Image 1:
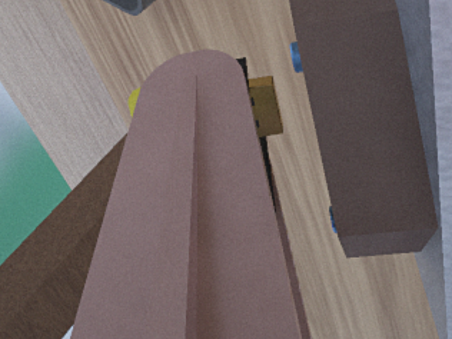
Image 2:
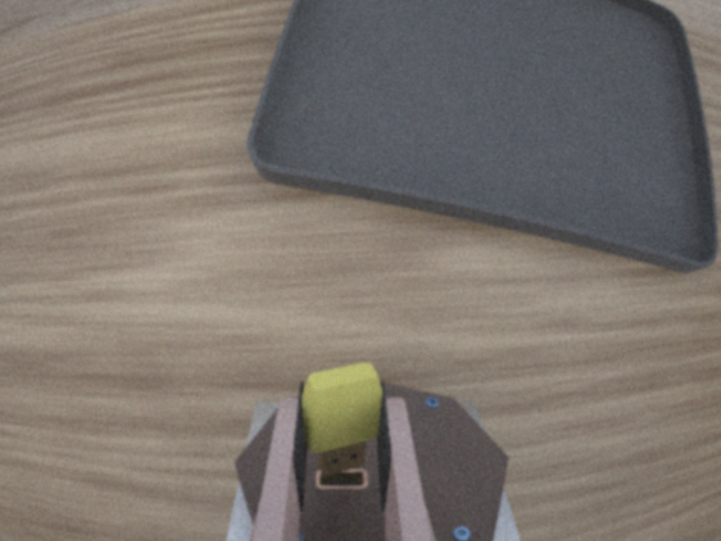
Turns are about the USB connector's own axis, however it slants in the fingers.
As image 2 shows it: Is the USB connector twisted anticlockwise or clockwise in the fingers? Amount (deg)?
anticlockwise, 20°

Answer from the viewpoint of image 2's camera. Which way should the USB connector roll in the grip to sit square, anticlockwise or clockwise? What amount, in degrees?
clockwise, 20°

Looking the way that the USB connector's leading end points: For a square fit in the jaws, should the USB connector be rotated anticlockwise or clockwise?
clockwise
